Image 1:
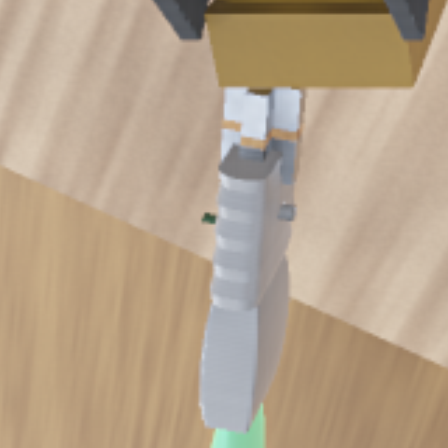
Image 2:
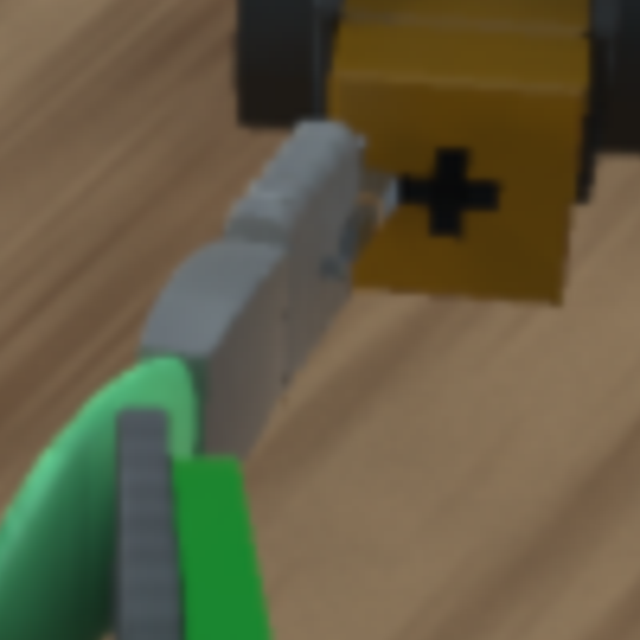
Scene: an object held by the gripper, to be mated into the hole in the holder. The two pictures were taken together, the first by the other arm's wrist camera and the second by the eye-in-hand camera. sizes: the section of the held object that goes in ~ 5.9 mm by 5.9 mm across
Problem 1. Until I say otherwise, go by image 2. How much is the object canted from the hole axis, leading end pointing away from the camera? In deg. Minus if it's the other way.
4
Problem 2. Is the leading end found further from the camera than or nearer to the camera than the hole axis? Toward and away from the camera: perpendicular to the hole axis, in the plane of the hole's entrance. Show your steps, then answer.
Image 2: leading end at [349, 180], hole at [448, 192]
Image 1: leading end at [267, 78], hole at [341, 41]
Let g be the gap along the axis, d the offset away from image 2's camera, and s the offset to the right in image 2
s ≈ -6.0 mm
In image 2 it looks -0.2 mm out along the axis: 0.48 g + 0.88 d + 0.03 s = -0.2
In image 1 it looks 2.1 mm out along the axis: 0.87 g - 0.48 d + 0.13 s = 2.1
Solving: g = 2.5 mm, d = -1.4 mm
Answer: Nearer
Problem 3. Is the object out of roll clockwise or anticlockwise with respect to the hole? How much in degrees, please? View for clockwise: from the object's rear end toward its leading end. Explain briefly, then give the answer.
Across its leading end, its midline runs from [301, 173] to [397, 187]
Matched to the hole, that would run from [301, 172] to [397, 188]
So it's rolled about 1° anticlockwise
Answer: Anticlockwise, 1°
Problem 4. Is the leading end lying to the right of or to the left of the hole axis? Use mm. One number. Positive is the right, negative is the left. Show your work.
Leading end at [349, 180], hole at [448, 192]
Gap along the axis ≈ 2.5 mm
Pushed straight in, it lands at [352, 160]
Its miss has a component of 99.5 px to the left
Scale that way ≈ 16.71 px/mm
Offset = 99.5 / 16.71 = 6.0 mm
Answer: -6.0
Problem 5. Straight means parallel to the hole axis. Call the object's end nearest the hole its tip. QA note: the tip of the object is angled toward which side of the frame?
Right
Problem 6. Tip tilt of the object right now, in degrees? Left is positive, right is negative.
-12°
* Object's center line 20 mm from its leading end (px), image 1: [250, 283]
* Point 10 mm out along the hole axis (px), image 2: [440, 276]
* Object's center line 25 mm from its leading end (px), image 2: [217, 357]
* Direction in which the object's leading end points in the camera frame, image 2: [0.36, -0.47, 0.81]
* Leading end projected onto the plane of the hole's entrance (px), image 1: [262, 52]
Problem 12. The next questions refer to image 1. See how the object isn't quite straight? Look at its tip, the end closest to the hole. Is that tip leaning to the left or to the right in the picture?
Right
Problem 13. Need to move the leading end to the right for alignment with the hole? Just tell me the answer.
Yes
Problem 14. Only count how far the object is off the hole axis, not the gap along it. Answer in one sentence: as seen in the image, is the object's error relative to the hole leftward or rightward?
Its error is leftward.
